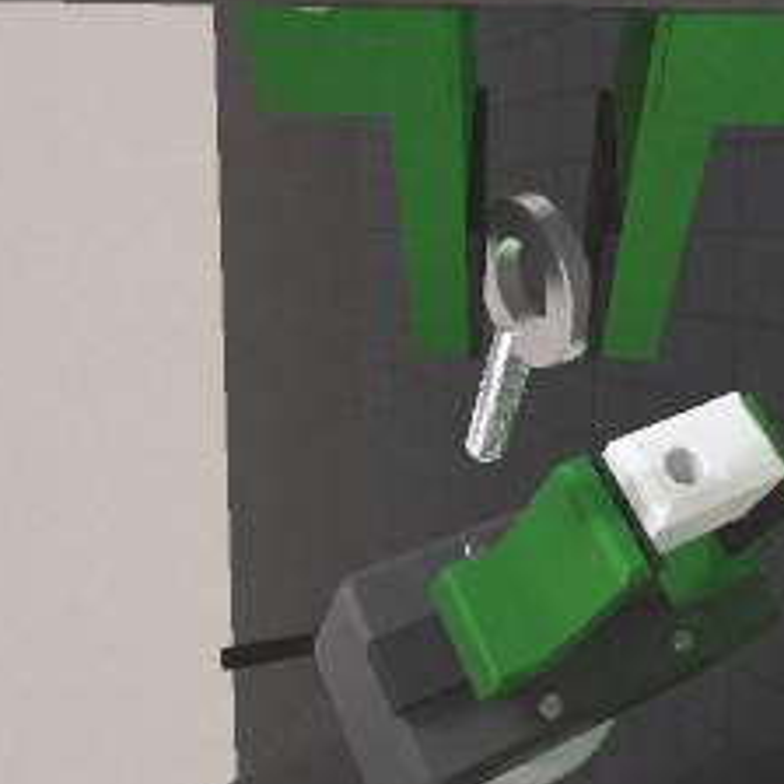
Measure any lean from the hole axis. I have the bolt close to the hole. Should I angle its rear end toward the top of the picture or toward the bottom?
Bottom

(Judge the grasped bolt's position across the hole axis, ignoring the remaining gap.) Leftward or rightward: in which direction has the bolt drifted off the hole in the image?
Leftward

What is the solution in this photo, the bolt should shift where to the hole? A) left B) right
B
